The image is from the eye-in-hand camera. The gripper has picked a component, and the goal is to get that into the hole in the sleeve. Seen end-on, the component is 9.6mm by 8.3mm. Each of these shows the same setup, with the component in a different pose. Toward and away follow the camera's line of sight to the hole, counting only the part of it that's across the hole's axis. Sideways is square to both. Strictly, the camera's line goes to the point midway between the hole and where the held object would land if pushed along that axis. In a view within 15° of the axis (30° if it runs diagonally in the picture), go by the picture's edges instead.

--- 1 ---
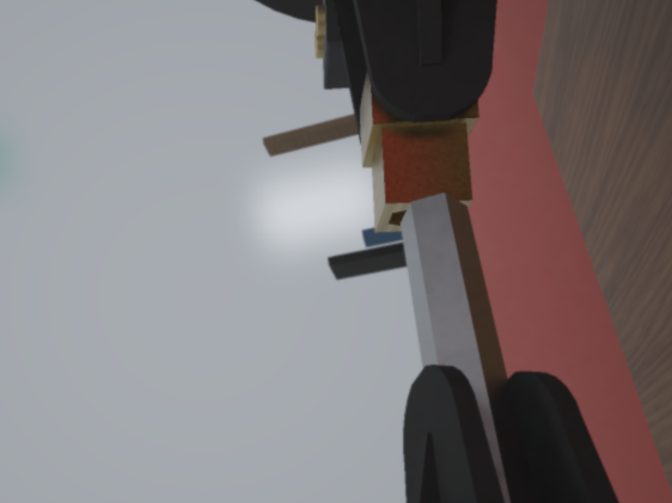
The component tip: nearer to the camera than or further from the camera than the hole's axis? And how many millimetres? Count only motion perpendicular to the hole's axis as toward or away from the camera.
7.0 mm nearer
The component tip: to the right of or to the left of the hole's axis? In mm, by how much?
1.9 mm right
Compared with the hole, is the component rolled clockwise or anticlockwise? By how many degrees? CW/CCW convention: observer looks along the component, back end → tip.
10.2° clockwise

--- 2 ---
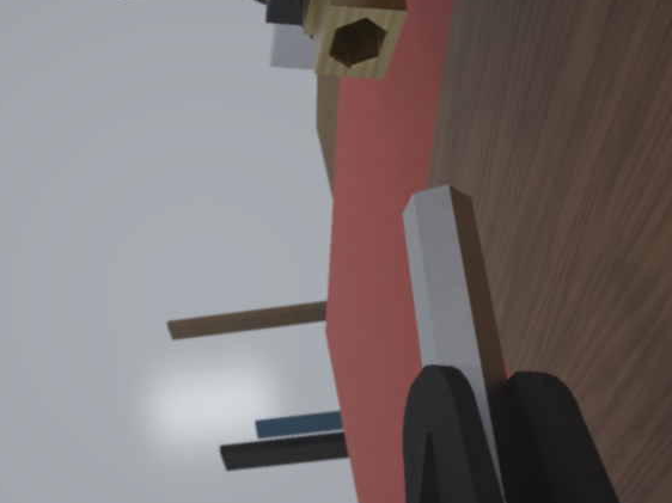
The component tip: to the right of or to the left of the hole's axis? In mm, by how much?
8.6 mm right
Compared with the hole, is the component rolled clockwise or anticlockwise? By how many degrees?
0.2° anticlockwise

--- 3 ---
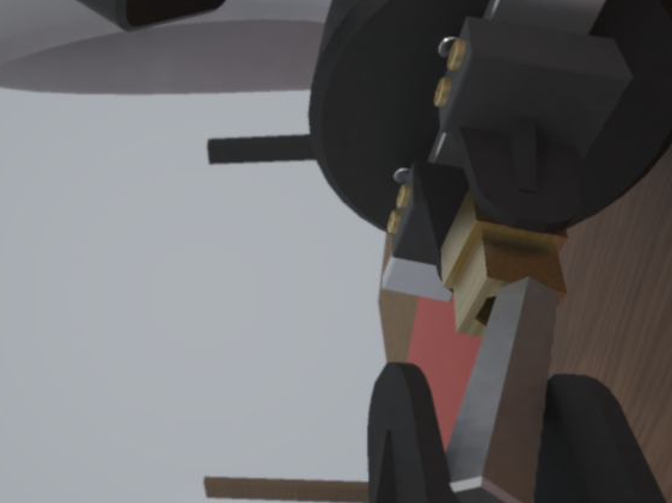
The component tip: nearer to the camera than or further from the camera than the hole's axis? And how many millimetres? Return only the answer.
5.6 mm nearer
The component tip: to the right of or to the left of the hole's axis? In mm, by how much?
3.0 mm right
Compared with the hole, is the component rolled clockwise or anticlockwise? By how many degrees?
19.5° anticlockwise

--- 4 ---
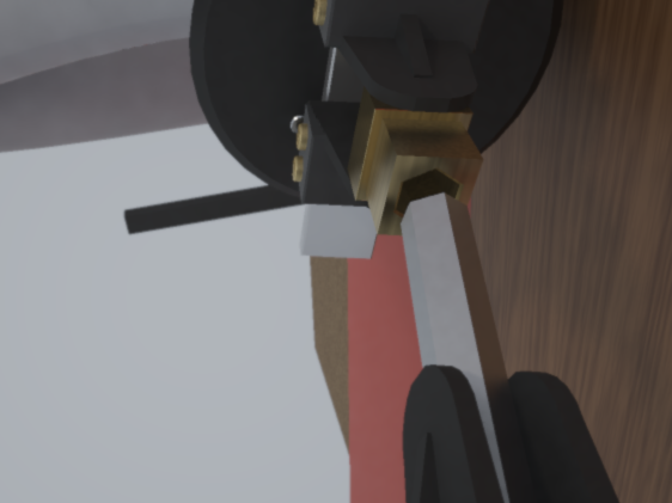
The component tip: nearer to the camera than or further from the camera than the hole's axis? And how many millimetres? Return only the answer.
0.1 mm further
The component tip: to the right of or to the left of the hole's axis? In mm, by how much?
0.1 mm left
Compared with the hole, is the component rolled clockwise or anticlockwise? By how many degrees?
0.5° clockwise

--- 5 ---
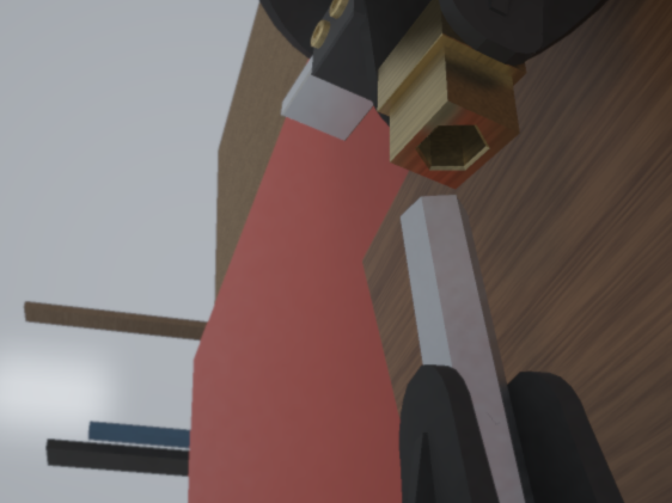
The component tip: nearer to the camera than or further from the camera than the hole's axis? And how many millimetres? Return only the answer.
2.0 mm further
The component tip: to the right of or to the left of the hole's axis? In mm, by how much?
3.1 mm left
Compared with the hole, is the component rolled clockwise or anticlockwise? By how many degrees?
1.8° clockwise

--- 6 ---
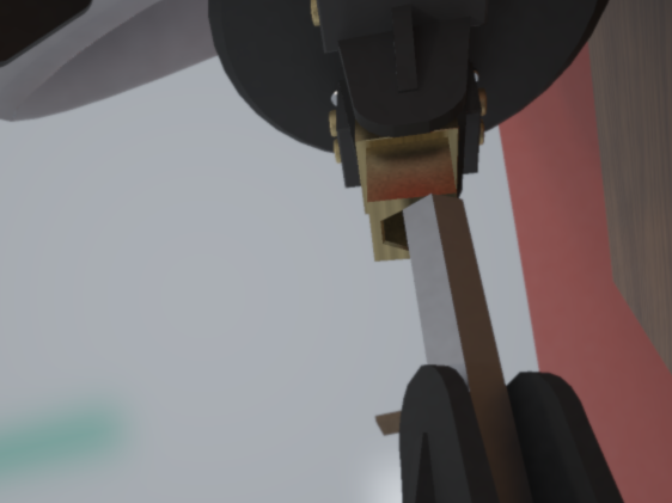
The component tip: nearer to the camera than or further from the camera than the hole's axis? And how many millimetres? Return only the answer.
4.5 mm nearer
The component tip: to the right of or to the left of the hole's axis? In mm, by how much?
3.2 mm right
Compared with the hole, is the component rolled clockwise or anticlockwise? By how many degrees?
3.2° anticlockwise

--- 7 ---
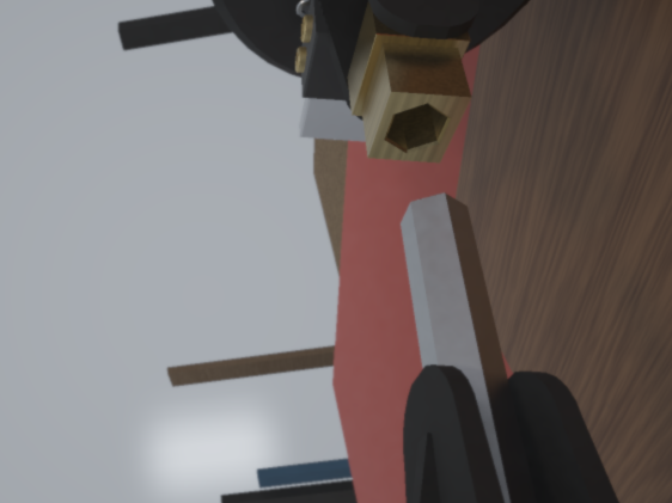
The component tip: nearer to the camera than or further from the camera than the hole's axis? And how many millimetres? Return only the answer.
0.0 mm
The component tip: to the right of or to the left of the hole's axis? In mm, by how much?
0.0 mm
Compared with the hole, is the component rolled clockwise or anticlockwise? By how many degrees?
0.0°
